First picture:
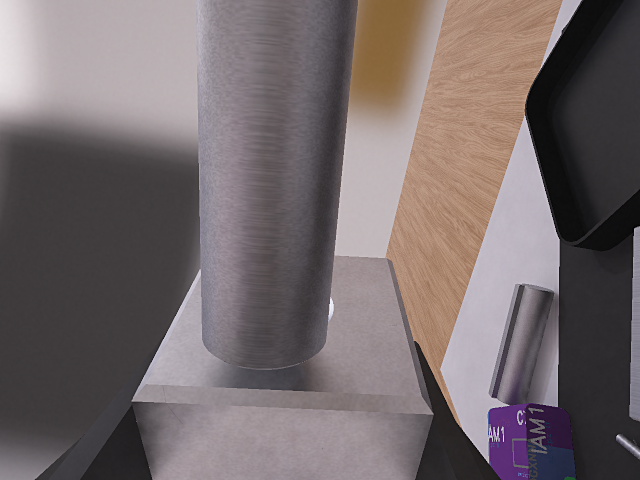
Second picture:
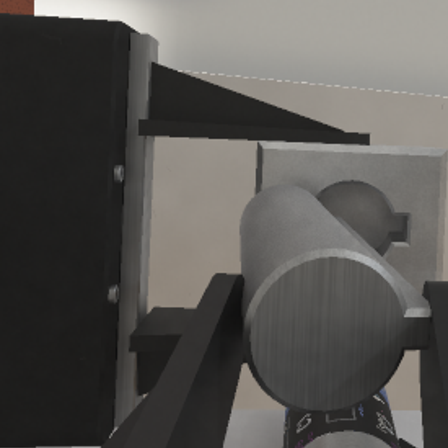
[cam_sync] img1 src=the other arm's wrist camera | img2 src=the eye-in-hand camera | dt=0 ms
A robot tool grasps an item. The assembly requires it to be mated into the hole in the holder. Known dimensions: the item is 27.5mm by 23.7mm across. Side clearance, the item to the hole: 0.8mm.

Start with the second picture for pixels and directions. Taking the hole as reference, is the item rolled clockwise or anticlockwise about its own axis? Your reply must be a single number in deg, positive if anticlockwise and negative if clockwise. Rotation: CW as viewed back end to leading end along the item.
0

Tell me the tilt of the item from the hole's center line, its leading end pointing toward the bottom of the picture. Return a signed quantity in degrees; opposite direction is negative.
-2

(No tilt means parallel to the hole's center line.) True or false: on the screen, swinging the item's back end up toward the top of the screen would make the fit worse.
False

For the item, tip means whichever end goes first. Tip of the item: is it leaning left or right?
Left.

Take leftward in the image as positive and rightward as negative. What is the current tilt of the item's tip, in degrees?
11°

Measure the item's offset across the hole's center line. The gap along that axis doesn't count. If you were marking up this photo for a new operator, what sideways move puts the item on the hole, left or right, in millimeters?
Right, 18.6 mm

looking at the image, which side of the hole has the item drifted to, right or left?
left

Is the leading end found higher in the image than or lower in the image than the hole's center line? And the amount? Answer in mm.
higher, 1.2 mm

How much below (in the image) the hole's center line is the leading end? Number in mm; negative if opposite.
-1.2
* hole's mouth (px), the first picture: (277, 304)
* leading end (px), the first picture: (265, 336)
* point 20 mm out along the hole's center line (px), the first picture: (277, 230)
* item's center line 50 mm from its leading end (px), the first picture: (276, 53)
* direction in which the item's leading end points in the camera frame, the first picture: [-0.08, 0.94, 0.32]
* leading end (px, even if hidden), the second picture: (283, 226)
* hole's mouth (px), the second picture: (350, 227)
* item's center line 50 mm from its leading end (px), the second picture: (300, 266)
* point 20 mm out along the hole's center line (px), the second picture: (348, 237)
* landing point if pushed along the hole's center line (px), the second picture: (286, 223)
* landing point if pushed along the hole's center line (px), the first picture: (266, 360)

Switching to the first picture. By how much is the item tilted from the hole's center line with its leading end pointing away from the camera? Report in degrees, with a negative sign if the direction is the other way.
-11

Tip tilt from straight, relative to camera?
11° toward the camera.
